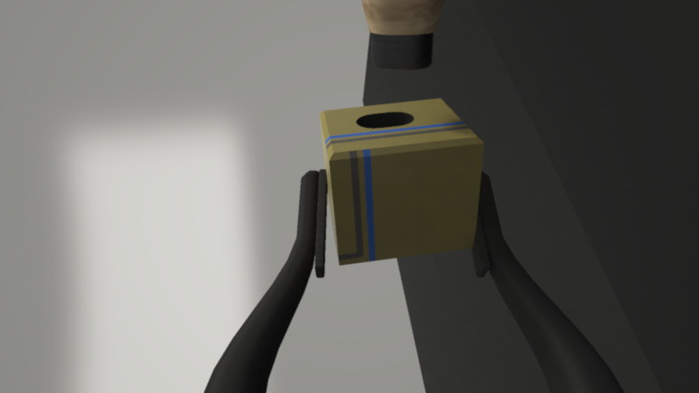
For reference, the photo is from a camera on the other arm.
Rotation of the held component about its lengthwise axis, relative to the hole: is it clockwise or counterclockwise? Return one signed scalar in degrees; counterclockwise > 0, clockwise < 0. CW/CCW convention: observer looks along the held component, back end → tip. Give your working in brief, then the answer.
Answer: Across its tip, its midline runs from [375, 63] to [429, 66]
Matched to the hole, that would run from [373, 66] to [429, 63]
So it's rolled about 31° clockwise
Final answer: -31

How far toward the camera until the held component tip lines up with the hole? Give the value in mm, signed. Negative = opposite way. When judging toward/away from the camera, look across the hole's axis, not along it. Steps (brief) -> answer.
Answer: Tip at [401, 65], hole at [385, 119]
Gap along the axis ≈ 11.3 mm
Pushed straight in, it lands at [401, 118]
Its miss has a component of 0.7 px away from the camera
Scale that way ≈ 1.72 px/mm
Offset = 0.7 / 1.72 = 0.4 mm
Final answer: 0.4

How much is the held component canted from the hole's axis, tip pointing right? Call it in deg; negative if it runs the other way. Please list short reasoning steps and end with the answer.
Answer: Tip at [401, 65]
10 mm back along its center line: [402, 11]
If it were straight, that would be at [401, 11]
The difference has a component of 1.4 px right
At about 5.32 px/mm, that's 1.4 / 5.32 = 0.3 mm
Its back end leans asin(0.3 / 10) = 2° that way, so its tip points left
Final answer: -2

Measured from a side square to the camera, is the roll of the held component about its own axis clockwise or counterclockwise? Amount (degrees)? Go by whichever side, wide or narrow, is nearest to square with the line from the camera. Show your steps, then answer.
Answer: Across its tip, its midline runs from [375, 63] to [429, 66]
Square to the camera, that would run from [373, 65] to [430, 64]
So it's rolled about 18° clockwise
Final answer: clockwise, 18 deg

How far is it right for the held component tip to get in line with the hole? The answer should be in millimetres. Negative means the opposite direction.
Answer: -3.6

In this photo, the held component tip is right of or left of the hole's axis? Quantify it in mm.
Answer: right, 3.6 mm
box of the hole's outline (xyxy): [356, 111, 413, 128]
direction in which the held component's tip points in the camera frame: [0.03, 0.89, 0.46]
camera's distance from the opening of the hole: 9.8 cm
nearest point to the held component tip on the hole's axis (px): [383, 66]
